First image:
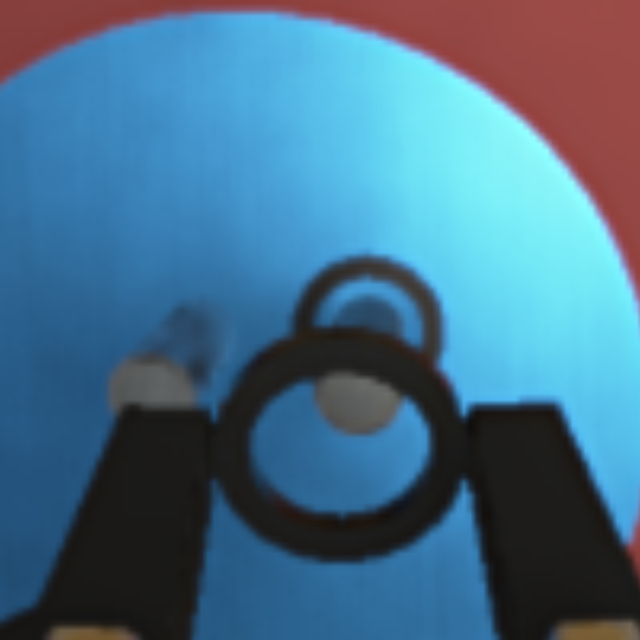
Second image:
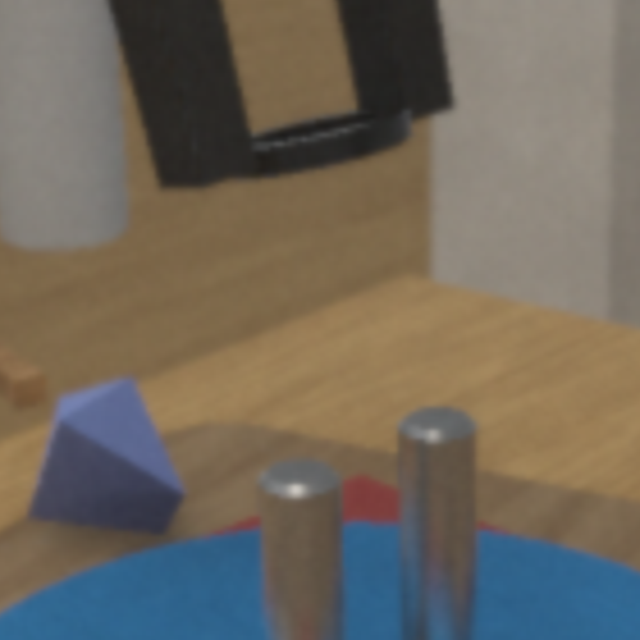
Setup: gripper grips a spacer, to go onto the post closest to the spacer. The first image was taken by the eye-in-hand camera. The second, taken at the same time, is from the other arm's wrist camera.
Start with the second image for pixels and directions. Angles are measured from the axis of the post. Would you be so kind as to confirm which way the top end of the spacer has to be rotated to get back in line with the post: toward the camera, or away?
Toward
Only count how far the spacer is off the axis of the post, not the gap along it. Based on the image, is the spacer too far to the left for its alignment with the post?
No
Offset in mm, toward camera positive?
4 mm
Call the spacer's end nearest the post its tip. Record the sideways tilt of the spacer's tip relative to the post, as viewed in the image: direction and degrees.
Right, 10.4°
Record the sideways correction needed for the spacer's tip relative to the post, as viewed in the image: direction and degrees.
Left, 10.4°
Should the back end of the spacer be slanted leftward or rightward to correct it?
It should be slanted rightward.
